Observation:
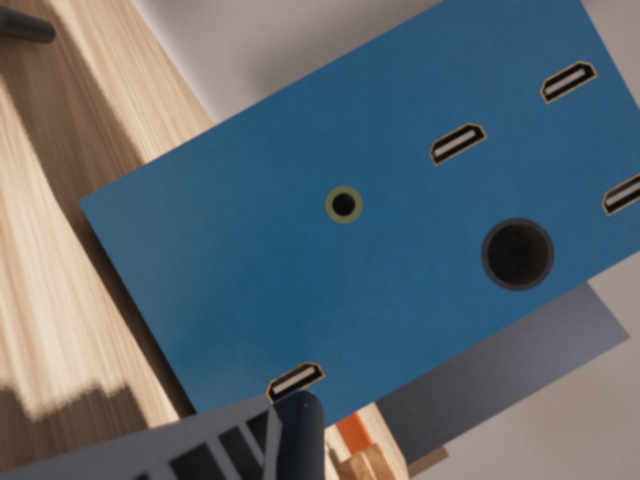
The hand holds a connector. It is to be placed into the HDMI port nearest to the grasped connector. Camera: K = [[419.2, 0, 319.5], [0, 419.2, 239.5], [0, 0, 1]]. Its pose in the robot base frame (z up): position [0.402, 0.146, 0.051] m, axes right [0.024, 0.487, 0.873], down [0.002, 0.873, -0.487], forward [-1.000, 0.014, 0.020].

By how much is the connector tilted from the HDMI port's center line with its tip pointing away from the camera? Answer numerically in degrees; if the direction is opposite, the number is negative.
3
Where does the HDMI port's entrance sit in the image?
(293, 381)
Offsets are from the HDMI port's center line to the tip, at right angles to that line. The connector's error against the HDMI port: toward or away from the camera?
Away
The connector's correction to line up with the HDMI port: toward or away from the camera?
Toward
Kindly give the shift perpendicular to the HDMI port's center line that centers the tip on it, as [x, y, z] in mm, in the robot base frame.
[0.0, 0.0, 1.6]
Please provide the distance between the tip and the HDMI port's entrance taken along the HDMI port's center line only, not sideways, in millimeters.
14.9 mm
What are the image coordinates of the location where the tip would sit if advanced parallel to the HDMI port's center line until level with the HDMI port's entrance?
(287, 384)
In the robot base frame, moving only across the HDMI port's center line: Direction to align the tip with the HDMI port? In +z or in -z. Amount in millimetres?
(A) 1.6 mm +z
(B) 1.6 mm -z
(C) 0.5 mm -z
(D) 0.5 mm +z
A
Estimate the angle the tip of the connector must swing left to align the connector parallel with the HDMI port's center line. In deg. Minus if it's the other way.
2
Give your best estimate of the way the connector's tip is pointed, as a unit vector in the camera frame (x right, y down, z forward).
[0.00, 0.05, 1.00]
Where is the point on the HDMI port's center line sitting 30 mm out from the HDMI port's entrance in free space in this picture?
(287, 437)
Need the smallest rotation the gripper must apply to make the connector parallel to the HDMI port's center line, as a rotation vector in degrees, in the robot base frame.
[0, 0, 3]
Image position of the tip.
(284, 408)
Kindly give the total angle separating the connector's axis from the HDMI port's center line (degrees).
3°
